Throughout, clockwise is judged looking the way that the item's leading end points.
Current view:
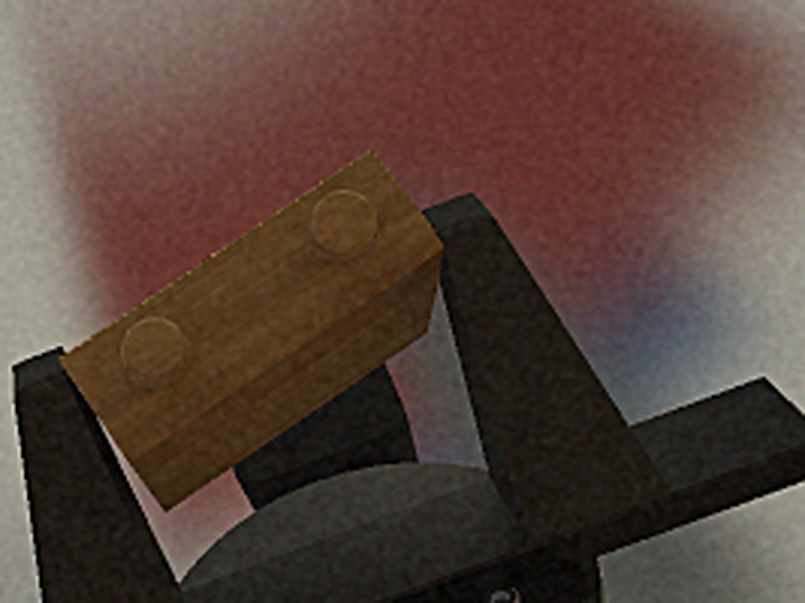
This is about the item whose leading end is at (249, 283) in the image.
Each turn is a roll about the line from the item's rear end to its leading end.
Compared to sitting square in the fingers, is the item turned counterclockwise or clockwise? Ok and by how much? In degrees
Clockwise, 15 deg
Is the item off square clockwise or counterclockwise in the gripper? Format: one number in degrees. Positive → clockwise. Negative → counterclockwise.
+15
